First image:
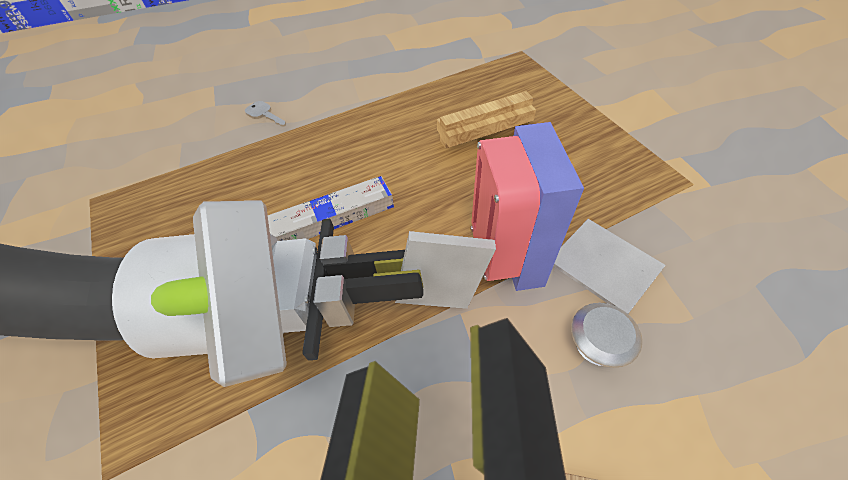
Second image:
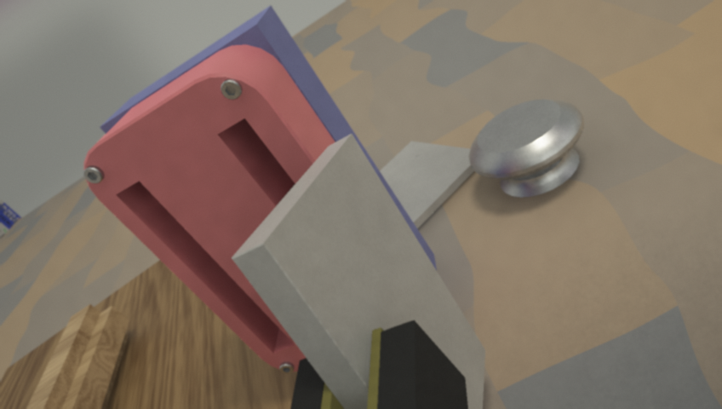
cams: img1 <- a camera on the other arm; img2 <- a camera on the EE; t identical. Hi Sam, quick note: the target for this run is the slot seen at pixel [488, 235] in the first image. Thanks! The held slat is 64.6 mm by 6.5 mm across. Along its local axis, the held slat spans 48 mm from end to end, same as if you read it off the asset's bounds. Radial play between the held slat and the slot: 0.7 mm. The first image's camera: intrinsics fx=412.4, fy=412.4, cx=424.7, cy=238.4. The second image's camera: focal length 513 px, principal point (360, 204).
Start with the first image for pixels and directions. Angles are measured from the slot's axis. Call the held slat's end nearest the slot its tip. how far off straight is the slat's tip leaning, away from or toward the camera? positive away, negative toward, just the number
+5.5°

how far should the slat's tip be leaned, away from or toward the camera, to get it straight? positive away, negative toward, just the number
-5.5°

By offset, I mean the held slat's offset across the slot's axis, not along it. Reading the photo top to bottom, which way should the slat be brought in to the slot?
Toward the top

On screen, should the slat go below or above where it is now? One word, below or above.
above

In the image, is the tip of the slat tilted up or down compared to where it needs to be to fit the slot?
down

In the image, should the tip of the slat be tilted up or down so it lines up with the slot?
up

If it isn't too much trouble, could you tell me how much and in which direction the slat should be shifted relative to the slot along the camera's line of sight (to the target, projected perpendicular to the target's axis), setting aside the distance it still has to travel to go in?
0.6 mm away from the camera
